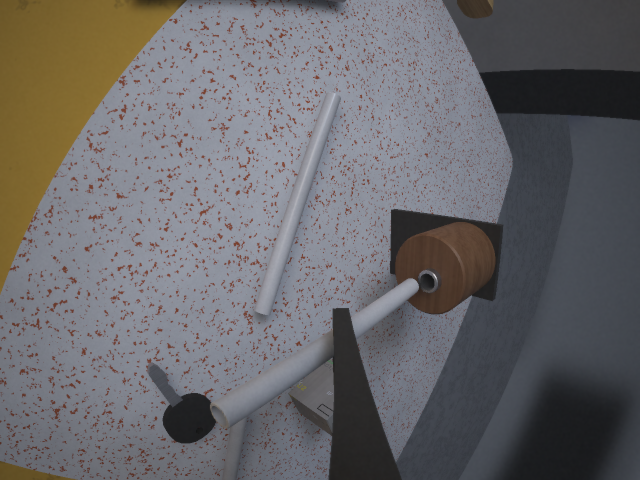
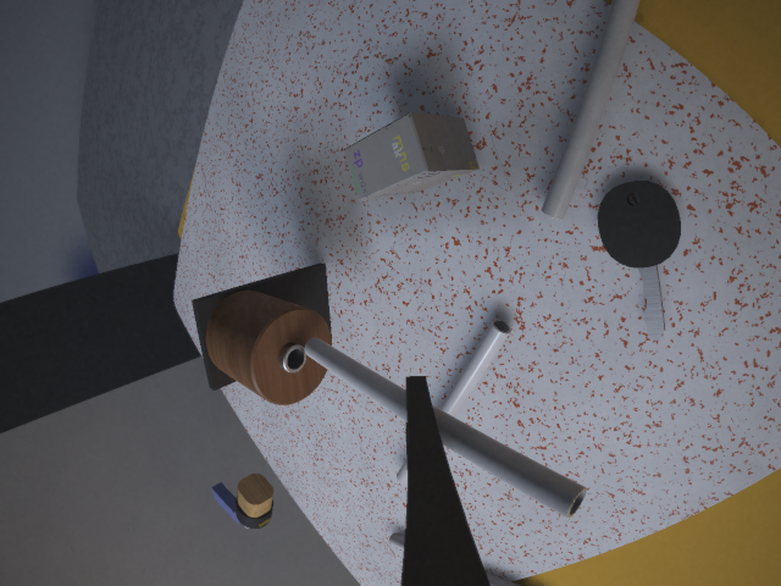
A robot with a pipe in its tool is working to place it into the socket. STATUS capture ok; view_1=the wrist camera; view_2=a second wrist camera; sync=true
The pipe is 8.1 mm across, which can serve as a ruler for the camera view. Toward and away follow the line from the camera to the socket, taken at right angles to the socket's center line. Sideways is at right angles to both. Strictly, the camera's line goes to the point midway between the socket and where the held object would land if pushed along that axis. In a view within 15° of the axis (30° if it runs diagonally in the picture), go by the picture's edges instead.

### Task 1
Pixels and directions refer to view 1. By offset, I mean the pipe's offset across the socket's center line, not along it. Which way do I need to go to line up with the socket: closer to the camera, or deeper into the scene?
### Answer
Closer to the camera.
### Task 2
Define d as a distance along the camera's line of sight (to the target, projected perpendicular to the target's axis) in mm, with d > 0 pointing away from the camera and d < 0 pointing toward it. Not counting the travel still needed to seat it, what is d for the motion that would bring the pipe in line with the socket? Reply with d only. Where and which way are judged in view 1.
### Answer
-7.9
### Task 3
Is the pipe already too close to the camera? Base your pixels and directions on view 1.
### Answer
No
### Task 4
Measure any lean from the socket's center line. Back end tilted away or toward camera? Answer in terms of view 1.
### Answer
toward
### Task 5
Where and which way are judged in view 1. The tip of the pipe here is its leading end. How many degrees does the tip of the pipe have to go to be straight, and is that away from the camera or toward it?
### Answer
8.1°, toward the camera
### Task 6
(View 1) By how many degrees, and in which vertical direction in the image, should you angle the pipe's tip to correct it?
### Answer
5.4° down
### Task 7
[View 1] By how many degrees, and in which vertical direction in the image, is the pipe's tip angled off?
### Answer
5.4° up
